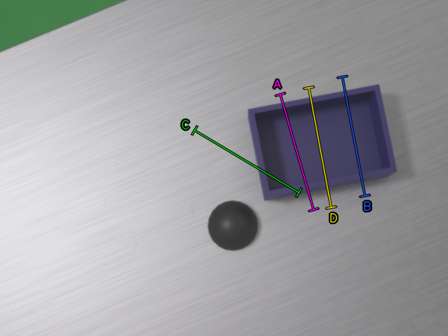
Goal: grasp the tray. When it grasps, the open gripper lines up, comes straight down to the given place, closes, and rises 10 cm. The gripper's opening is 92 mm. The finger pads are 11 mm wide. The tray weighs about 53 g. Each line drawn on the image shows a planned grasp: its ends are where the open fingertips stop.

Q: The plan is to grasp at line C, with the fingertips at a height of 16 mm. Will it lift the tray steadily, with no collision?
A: No.
